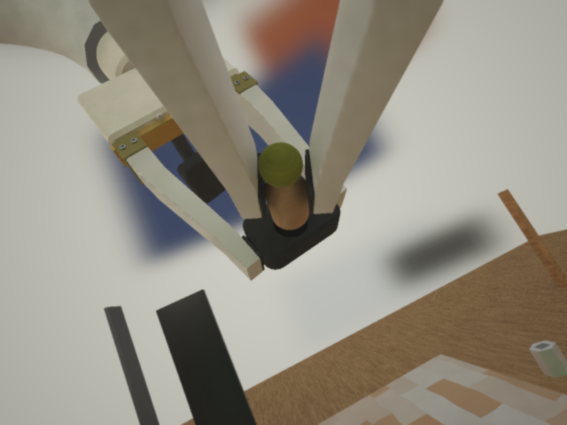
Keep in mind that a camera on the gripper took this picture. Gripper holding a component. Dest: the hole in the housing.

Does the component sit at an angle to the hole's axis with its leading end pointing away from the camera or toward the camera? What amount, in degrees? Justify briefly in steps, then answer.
Leading end at [290, 212]
50 mm back along its center line: [279, 160]
If it were straight, that would be at [286, 147]
The difference has a component of 11.4 px toward the camera
At about 1.91 px/mm, that's 11.4 / 1.91 = 6.0 mm
Its back end leans asin(6.0 / 50) = 7° that way, so its leading end points away from the camera
Answer: away, 7 degrees
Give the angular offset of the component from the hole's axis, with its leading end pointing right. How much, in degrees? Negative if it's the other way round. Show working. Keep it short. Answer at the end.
Leading end at [290, 212]
50 mm back along its center line: [279, 160]
If it were straight, that would be at [286, 147]
The difference has a component of 7.5 px left
At about 2.54 px/mm, that's 7.5 / 2.54 = 3.0 mm
Its back end leans asin(3.0 / 50) = 3° that way, so its leading end points right
Answer: 3
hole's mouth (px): [290, 221]
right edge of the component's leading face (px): [307, 211]
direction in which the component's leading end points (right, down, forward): [0.10, 0.41, 0.91]
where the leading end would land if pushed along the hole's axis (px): [290, 221]
